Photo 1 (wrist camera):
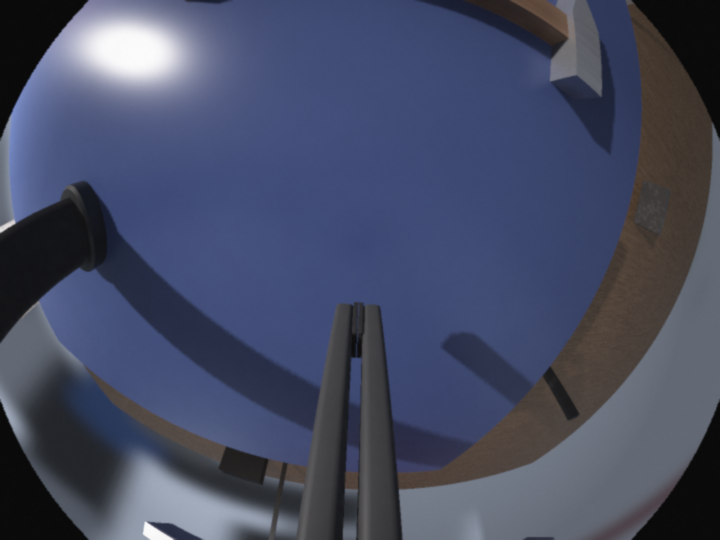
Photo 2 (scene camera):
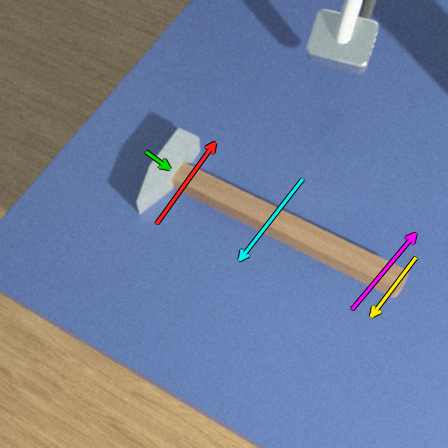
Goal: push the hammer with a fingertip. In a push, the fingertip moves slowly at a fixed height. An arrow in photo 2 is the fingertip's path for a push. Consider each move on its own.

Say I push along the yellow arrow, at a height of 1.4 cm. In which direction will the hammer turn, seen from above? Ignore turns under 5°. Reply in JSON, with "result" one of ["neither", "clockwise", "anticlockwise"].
{"result": "clockwise"}

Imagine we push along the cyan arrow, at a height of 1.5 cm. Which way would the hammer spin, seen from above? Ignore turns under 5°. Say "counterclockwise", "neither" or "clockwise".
clockwise
